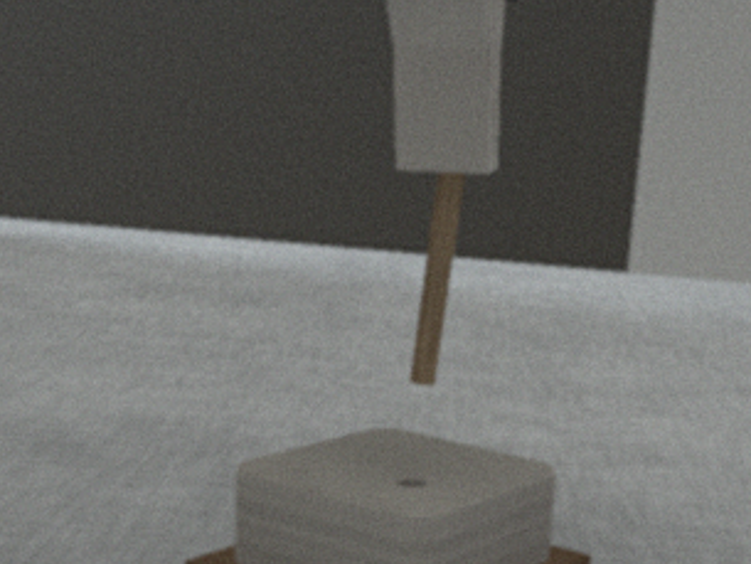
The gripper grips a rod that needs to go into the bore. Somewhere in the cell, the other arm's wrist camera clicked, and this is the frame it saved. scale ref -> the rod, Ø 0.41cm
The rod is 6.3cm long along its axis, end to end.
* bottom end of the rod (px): (422, 382)
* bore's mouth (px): (410, 482)
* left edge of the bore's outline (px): (395, 481)
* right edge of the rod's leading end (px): (434, 384)
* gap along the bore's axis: 1.7 cm
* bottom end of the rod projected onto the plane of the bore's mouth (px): (417, 482)
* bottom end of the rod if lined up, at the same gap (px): (415, 381)
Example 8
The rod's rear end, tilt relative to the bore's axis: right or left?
right
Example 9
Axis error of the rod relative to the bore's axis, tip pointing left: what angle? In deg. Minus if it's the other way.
5.1
